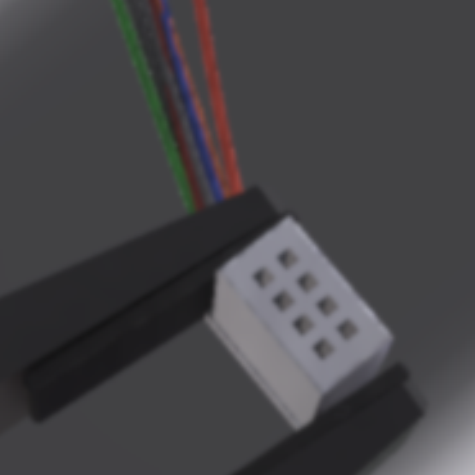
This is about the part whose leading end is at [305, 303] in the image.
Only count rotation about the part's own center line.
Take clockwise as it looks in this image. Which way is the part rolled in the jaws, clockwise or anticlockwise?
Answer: anticlockwise
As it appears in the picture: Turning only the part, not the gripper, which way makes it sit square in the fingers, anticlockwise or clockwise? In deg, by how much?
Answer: clockwise, 4 deg
